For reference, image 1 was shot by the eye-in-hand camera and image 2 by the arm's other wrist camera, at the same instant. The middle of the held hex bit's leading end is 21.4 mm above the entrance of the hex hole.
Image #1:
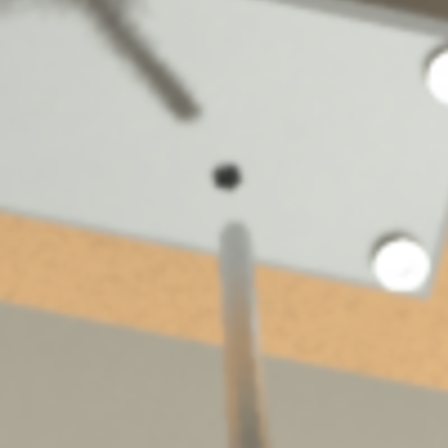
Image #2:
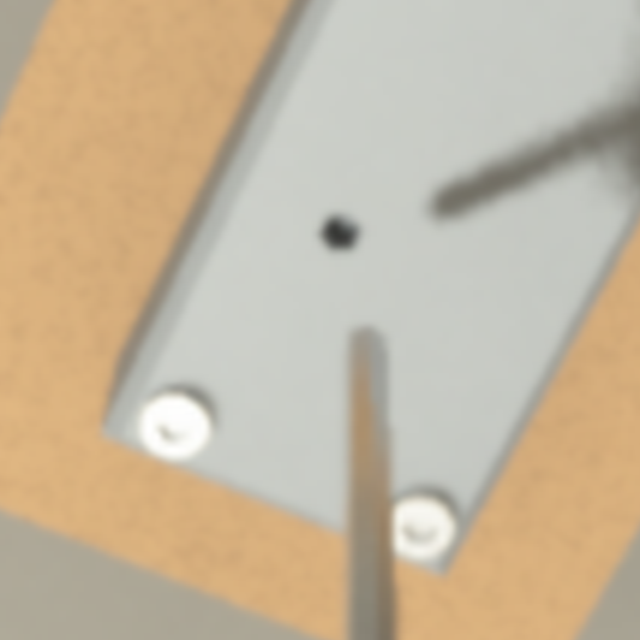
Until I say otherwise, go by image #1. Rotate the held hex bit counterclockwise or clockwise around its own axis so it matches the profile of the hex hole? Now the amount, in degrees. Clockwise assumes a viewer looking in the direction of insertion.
Unclear from this view: somewhere between 44° clockwise and 8° clockwise. I'd look again from closer, or from another side.
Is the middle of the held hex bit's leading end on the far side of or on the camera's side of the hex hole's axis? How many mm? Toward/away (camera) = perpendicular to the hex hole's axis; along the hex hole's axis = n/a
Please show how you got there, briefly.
Image #1: tip at [234, 234], hex hole at [226, 176]
Image #2: tip at [365, 342], hex hole at [340, 233]
Let g be the gap along the axis, d the offset away from image #1's camera, and s the offset to the right in image #1
s ≈ 0.7 mm
In image #1 it looks 6.3 mm out along the axis: 0.39 g + 0.92 d = 6.3
In image #2 it looks 9.0 mm out along the axis: 0.37 g - 0.17 d + 0.91 s = 9.0
Solving: g = 21.6 mm, d = -2.3 mm
Answer: 2.3 mm to the camera's side
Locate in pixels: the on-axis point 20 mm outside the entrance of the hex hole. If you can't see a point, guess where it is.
[228, 247]
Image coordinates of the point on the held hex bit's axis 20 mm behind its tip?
[240, 322]
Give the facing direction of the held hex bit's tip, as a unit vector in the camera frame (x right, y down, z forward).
[-0.02, -0.30, 0.95]
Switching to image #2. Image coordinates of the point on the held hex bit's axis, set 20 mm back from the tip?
[367, 459]
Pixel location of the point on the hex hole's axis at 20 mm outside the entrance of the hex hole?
[341, 323]
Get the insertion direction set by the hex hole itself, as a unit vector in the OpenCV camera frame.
[0.00, -0.30, 0.95]
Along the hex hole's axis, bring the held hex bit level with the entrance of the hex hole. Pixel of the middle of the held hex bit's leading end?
[362, 244]
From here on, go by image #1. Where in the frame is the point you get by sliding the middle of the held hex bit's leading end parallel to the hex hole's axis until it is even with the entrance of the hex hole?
[231, 159]
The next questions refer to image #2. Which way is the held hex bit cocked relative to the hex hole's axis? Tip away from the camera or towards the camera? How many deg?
1° towards
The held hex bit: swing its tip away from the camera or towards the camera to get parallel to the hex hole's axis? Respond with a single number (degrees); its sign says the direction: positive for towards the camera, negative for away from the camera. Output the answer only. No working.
-1
